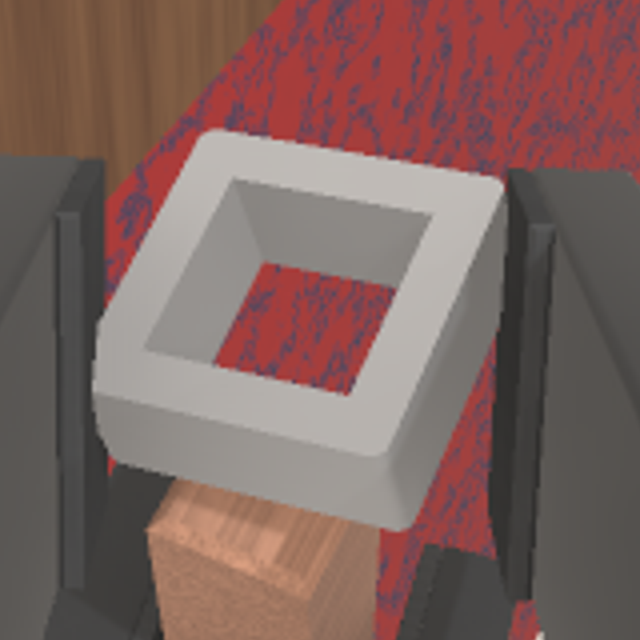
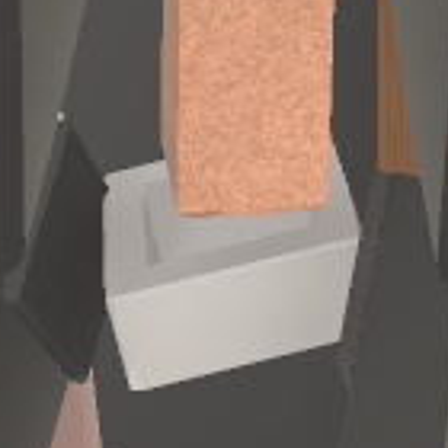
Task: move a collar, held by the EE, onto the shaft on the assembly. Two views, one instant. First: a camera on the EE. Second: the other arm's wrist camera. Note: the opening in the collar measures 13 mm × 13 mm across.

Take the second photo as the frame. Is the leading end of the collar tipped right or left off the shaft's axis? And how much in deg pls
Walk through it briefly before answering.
Leading end at (223, 203)
10 mm back along its center line: (250, 310)
If it were straight, that would be at (221, 315)
The difference has a component of 28.2 px right
At about 12.27 px/mm, that's 28.2 / 12.27 = 2.3 mm
Its tail end leans asin(2.3 / 10) = 13° that way, so its leading end points left
So: Left, 13°
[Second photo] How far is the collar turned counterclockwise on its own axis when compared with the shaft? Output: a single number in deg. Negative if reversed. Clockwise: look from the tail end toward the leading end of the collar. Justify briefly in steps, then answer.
Across its leading end, its midline runs from (102, 233) to (343, 173)
Matched to the shaft, that would run from (102, 236) to (342, 170)
So it's rolled about 3° counterclockwise
So: 3
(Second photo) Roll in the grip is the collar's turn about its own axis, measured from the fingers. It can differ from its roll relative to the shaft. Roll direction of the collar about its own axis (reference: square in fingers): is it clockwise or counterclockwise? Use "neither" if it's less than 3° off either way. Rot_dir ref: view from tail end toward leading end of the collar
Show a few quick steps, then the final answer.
Across its leading end, its midline runs from (102, 233) to (343, 173)
Square in the fingers, that would run from (110, 208) to (342, 198)
So it's rolled about 22° clockwise
So: Clockwise
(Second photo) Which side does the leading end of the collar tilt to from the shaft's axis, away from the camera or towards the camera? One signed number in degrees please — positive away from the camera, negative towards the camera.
-2
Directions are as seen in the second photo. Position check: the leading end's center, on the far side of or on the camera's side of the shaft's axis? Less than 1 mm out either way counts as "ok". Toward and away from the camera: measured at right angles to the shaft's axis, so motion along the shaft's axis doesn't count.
Far side
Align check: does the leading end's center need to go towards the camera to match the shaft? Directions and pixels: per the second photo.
Yes
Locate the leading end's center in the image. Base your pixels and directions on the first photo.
(317, 363)
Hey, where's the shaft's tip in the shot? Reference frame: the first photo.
(266, 484)
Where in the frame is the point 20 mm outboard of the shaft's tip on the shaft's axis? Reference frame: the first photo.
(258, 311)
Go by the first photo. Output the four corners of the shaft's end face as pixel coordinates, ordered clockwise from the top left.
(232, 398), (365, 453), (301, 575), (165, 516)
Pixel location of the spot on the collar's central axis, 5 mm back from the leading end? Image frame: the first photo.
(299, 314)
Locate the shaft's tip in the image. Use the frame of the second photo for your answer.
(241, 185)
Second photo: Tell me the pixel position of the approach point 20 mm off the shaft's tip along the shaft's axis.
(237, 417)
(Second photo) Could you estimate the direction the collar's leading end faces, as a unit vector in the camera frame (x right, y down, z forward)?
[-0.22, -0.94, -0.27]
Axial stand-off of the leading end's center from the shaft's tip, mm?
4.9 mm
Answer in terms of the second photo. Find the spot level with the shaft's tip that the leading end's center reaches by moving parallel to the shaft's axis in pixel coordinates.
(224, 146)
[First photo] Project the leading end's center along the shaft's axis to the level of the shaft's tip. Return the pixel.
(317, 403)
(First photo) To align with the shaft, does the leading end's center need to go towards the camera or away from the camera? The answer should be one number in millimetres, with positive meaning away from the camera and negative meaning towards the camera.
-5.6
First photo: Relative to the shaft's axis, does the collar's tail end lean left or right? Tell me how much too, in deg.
Left, 12°
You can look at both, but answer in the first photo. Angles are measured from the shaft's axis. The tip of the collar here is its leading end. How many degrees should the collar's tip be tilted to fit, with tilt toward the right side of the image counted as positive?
-12°
